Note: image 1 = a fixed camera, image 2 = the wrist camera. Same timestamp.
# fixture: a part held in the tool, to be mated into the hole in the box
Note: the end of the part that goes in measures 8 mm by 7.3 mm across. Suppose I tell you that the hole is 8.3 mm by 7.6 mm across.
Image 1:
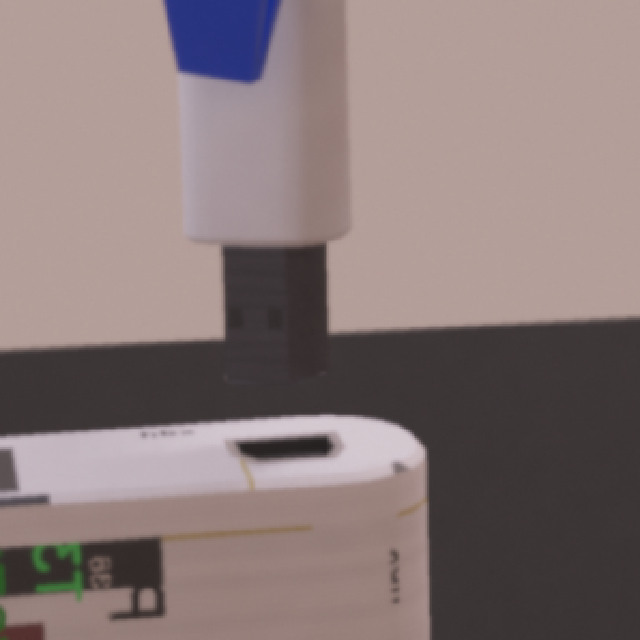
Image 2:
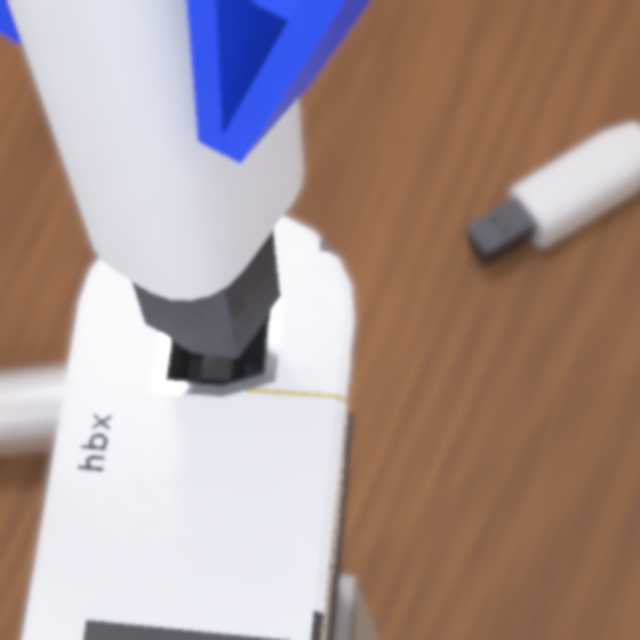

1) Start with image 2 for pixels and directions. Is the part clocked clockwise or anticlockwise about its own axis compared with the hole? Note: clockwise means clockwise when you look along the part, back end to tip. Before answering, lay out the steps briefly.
Across its tip, its midline runs from (176, 284) to (260, 329)
Matched to the hole, that would run from (167, 304) to (268, 308)
So it's rolled about 28° clockwise
Answer: Clockwise

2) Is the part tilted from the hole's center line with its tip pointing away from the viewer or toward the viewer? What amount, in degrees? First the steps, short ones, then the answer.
If it were straight, the part would be seen about 30° from end-on
It's seen about 32° from end-on
Its back end leans 32 - 30 = 2° away from the viewer, so its tip points toward the viewer
Answer: 2 deg toward

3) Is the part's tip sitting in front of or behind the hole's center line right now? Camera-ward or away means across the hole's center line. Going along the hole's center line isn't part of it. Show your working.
Image 2: tip at (217, 306), hole at (219, 336)
Image 1: tip at (272, 377), hole at (286, 448)
Let g be the gap along the axis, d the offset away from image 2's camera, and s the offset to the right in image 2
s ≈ 0.2 mm
In image 2 it looks 2.1 mm out along the axis: 0.48 g + 0.87 d = 2.1
In image 1 it looks 6.1 mm out along the axis: 0.97 g + 0.09 d - 0.23 s = 6.1
Solving: g = 6.4 mm, d = -1.1 mm
Answer: In front

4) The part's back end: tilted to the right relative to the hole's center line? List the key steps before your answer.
Tip at (217, 306)
20 mm back along its center line: (180, 121)
If it were straight, that would be at (194, 125)
The difference has a component of 13.3 px to the left
At about 17.69 px/mm, that's 13.3 / 17.69 = 0.8 mm
Its back end leans asin(0.8 / 20) = 2° that way, so its tip points to the right
Answer: No

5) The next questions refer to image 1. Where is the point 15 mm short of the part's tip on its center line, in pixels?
(266, 202)

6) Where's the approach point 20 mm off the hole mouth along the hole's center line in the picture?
(278, 218)

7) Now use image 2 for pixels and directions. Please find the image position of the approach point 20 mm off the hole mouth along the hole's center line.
(198, 178)

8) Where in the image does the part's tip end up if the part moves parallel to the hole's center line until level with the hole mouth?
(223, 349)

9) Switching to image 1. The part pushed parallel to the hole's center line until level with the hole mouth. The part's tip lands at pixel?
(275, 450)
